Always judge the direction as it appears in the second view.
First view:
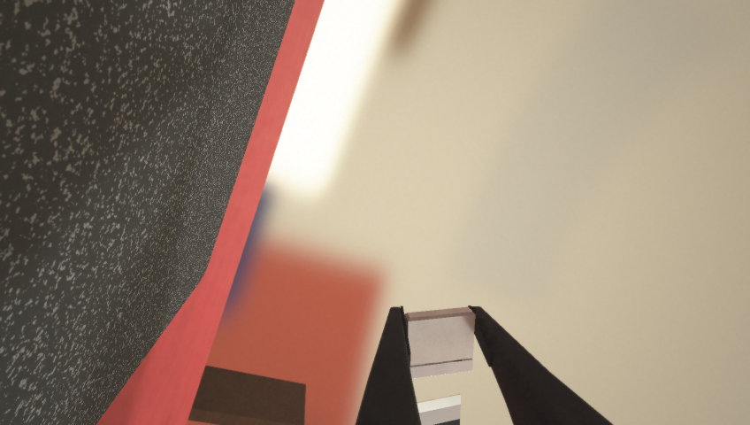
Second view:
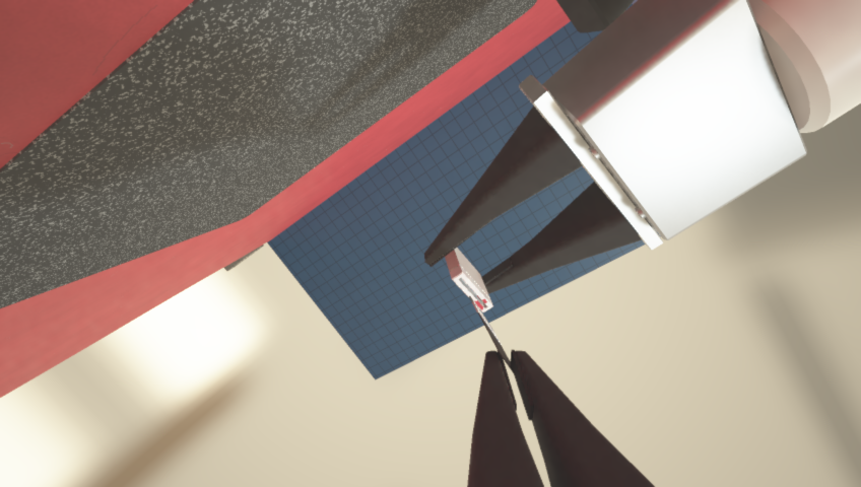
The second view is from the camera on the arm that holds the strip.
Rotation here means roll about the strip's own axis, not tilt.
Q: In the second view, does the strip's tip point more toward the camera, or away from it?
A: away

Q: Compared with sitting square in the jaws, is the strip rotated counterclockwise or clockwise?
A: counterclockwise

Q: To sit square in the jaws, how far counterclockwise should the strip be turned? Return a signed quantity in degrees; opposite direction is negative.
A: -30
